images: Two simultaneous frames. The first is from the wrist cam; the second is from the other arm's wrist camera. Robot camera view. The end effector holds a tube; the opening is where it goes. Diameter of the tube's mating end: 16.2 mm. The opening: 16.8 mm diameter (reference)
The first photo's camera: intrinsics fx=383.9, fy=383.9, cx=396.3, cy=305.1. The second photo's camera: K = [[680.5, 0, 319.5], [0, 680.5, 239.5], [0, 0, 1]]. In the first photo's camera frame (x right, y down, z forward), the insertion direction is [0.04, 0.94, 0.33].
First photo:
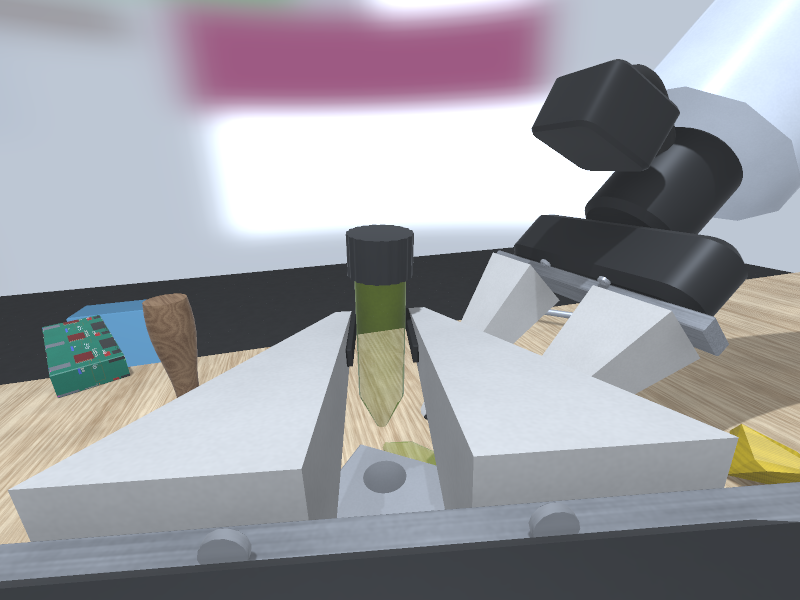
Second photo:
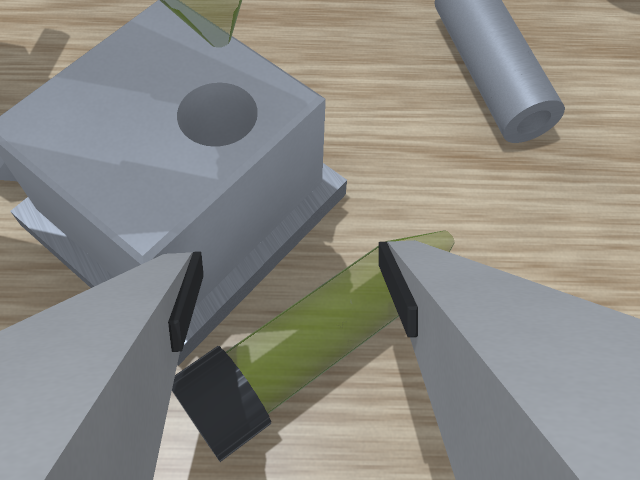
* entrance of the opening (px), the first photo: [384, 476]
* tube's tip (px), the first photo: [381, 423]
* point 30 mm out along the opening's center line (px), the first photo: [380, 410]
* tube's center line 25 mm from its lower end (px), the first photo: [381, 367]
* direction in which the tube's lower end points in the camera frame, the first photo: [-0.01, 0.91, 0.42]
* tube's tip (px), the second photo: [219, 39]
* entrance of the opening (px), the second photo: [217, 113]
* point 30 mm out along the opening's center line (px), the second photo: [197, 2]
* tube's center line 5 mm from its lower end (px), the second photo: [213, 18]
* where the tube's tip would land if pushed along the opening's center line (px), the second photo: [231, 116]
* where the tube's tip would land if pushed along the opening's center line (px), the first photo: [384, 470]
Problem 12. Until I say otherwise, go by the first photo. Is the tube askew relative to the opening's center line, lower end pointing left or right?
left
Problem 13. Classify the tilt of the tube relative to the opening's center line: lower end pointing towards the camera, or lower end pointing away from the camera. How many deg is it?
5.7° away
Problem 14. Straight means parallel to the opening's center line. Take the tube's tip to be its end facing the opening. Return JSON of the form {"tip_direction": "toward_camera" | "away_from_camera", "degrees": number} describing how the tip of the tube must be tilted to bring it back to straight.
{"tip_direction": "toward_camera", "degrees": 5.7}
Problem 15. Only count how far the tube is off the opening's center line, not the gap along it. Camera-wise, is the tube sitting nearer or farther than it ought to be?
farther
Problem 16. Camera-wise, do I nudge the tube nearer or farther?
nearer
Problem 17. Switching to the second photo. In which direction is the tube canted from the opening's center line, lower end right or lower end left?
right
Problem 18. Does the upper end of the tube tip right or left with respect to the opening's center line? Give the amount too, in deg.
6.1° left
